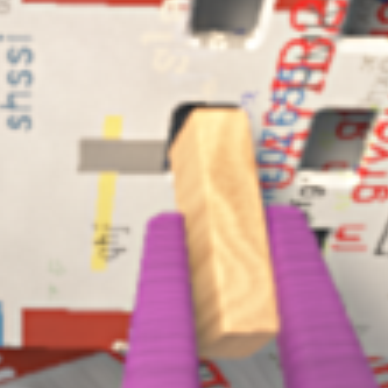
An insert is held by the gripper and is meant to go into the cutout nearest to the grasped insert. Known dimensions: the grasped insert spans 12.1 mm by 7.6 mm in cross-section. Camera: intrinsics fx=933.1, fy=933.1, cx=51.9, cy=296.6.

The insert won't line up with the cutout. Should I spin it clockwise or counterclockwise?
Spin it 8° counterclockwise.
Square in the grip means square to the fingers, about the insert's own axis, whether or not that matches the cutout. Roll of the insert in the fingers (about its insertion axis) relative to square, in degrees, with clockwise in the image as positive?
16°
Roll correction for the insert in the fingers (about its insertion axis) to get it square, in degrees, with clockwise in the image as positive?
-16°
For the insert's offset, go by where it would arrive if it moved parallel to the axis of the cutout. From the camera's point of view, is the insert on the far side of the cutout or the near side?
The near side
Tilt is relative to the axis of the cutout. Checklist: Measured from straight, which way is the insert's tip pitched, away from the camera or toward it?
The tip is pitched 21° toward the camera.
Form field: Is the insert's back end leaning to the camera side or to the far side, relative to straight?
The back end leans 21° to the far side.
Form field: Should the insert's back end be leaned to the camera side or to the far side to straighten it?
The back end should be leaned 21° to the camera side.
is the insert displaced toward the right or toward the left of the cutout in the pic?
toward the right
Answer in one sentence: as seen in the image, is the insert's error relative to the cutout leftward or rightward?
Its error is rightward.
